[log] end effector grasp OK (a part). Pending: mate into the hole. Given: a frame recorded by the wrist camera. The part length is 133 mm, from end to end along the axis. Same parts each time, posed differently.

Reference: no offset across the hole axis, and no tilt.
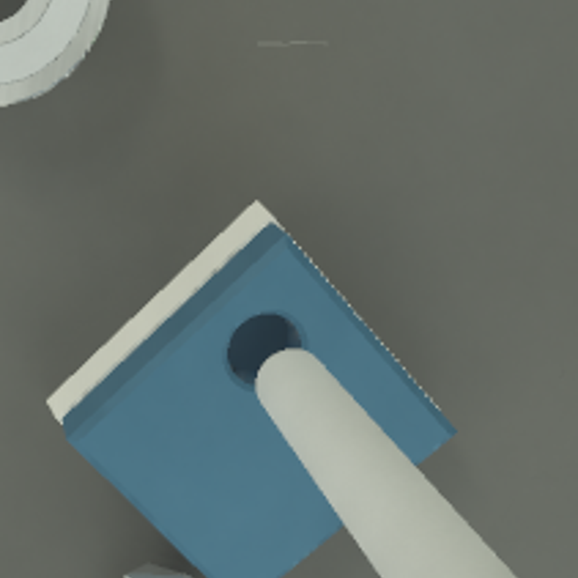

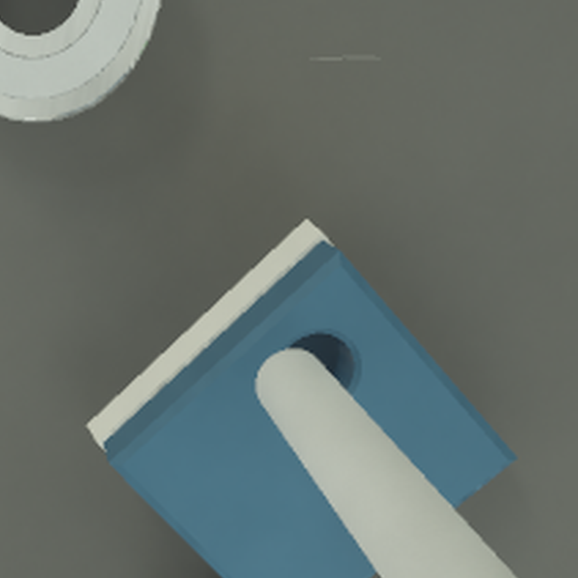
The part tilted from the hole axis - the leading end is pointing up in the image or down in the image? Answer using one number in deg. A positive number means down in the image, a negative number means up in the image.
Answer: -2

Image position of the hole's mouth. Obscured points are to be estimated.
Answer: (317, 372)

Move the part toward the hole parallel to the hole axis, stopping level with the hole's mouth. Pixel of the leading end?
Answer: (278, 368)

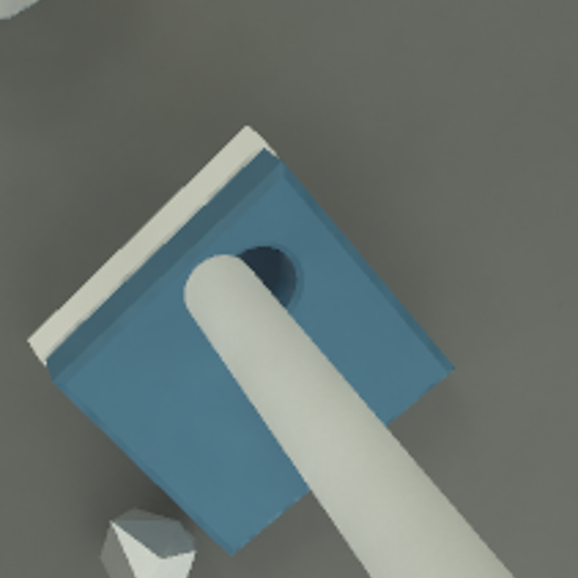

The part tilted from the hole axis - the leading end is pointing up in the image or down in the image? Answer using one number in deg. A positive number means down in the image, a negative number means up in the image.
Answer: -5

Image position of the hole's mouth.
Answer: (259, 287)

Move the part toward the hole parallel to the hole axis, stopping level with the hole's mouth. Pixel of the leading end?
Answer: (200, 265)

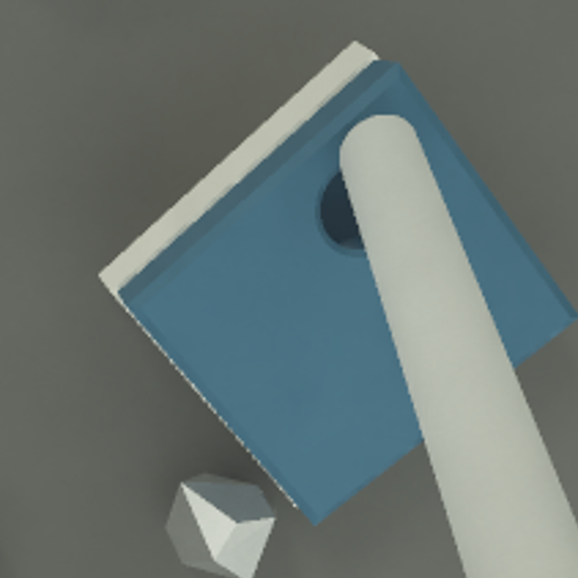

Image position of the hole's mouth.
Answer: (365, 206)

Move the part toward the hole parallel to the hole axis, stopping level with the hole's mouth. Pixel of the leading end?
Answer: (373, 150)

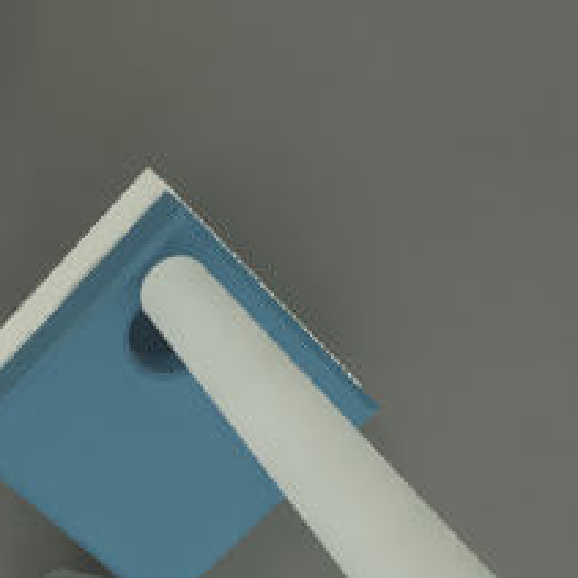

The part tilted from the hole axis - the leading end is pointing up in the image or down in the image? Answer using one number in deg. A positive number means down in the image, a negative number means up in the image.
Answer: -6

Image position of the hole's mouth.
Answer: (169, 335)

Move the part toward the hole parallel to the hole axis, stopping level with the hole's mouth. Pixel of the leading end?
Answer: (171, 287)

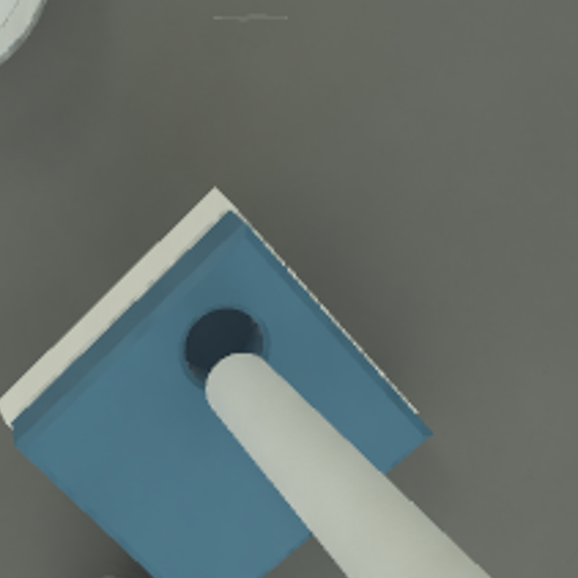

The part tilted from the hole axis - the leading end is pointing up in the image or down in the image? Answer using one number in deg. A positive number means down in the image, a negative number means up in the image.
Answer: 0

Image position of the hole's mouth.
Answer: (224, 349)

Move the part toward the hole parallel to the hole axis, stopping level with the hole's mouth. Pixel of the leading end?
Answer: (234, 379)

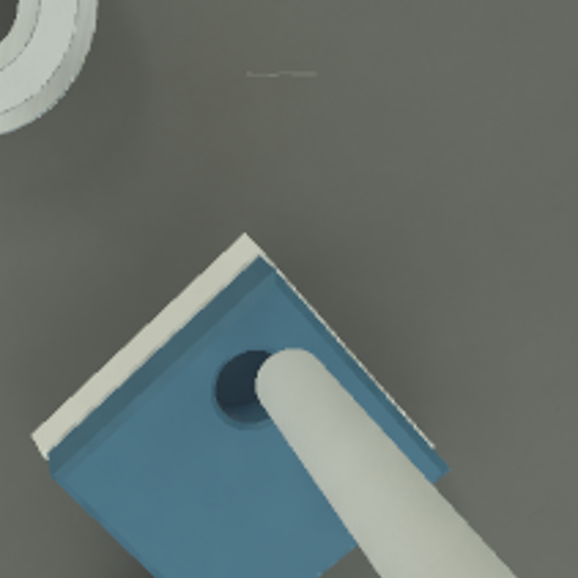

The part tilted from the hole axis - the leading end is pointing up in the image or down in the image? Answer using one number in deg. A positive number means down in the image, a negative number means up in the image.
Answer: 0

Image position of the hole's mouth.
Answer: (254, 388)

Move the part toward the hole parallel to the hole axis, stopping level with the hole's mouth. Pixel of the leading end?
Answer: (275, 363)
